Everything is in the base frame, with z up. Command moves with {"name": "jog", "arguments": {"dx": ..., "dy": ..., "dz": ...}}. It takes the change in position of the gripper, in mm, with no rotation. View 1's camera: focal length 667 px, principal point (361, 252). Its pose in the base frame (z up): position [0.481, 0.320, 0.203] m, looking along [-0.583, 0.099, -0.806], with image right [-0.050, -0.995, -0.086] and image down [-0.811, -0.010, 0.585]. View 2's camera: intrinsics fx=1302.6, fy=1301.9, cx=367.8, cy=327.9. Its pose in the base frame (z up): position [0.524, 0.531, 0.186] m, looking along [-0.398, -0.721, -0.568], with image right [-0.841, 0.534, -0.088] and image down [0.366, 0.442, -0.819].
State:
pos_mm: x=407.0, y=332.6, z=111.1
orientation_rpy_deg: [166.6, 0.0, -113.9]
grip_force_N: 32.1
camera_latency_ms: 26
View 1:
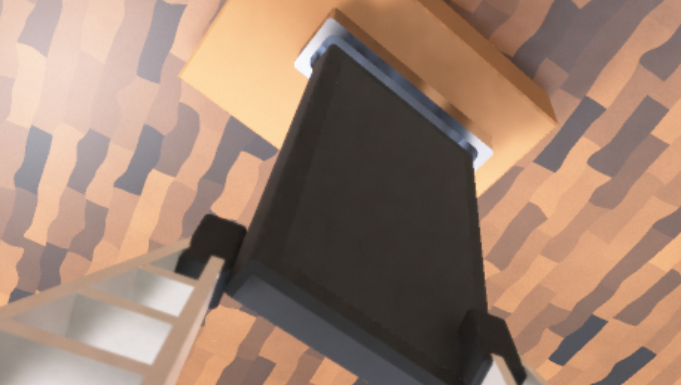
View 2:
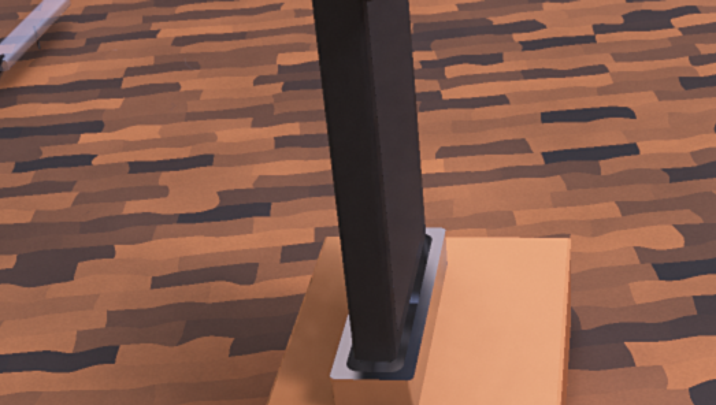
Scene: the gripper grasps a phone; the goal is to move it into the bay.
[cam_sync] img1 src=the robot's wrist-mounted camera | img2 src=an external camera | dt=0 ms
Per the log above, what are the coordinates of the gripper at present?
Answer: x=407.0, y=332.6, z=111.1
